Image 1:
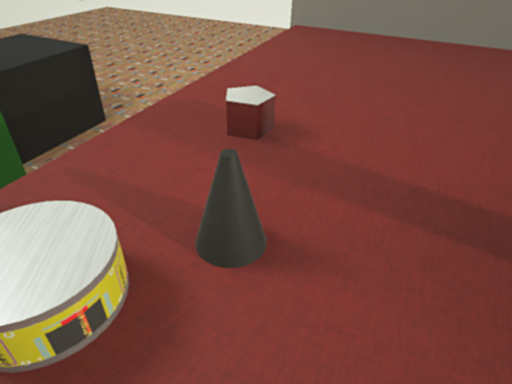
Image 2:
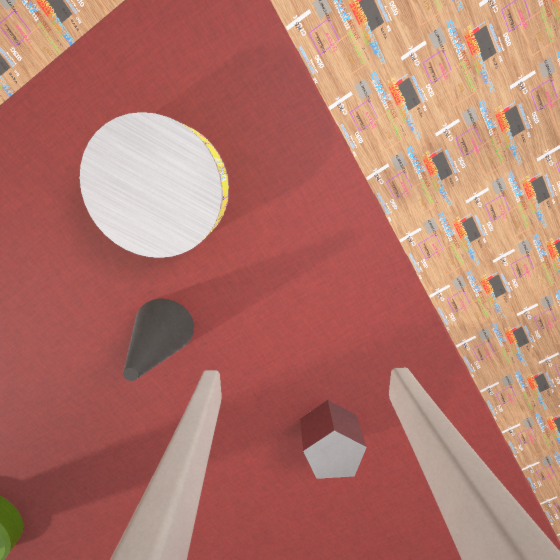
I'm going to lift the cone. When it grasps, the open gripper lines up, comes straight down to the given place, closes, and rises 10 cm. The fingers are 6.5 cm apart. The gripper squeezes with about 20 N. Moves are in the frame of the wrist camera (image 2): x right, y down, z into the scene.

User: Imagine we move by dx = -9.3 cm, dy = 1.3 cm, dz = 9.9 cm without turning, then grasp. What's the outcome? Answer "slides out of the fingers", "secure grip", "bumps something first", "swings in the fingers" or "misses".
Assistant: secure grip
